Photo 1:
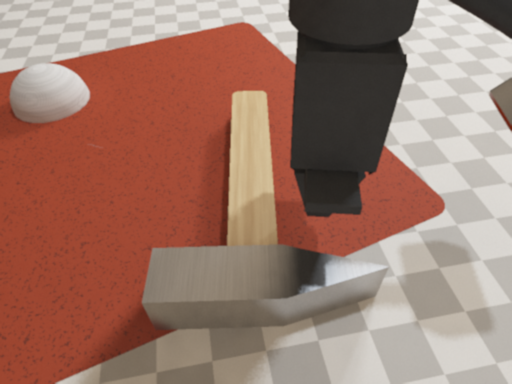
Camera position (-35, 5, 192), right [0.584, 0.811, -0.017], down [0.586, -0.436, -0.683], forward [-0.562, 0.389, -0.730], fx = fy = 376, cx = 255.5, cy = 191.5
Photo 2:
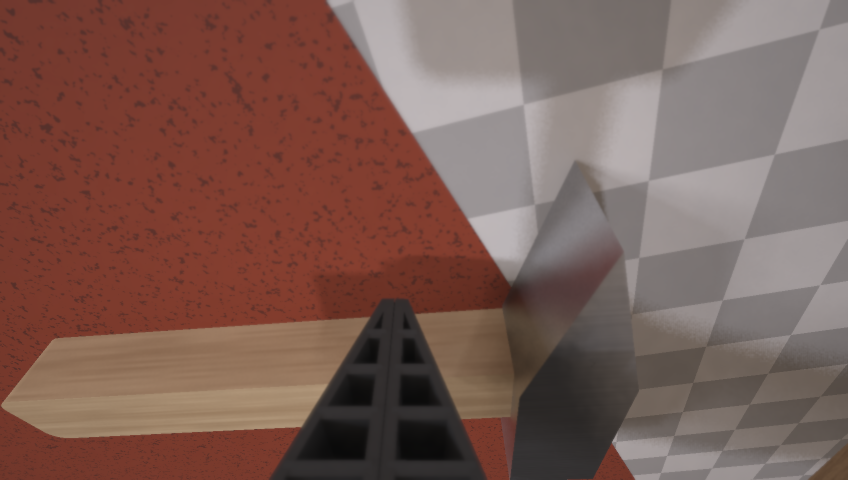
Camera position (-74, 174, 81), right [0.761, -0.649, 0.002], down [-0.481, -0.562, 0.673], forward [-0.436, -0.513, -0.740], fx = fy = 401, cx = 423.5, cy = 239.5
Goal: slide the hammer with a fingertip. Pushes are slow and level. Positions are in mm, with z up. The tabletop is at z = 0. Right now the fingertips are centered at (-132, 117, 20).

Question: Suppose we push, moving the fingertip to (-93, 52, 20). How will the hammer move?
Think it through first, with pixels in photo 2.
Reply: The push goes from (395, 315) to (646, 366).
In photo 2, it goes mostly right.
The center of mass is at (531, 377). Projected to the push's height, it's at (534, 390).
The push's line passes above the center of mass.
Pushing right, above the center of mass, turns it clockwise.
Answer: It slides, and turns clockwise by about 40° (seen from above).

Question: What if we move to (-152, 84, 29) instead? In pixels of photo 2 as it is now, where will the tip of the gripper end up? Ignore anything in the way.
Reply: (421, 421)

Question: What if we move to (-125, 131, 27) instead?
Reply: (372, 302)
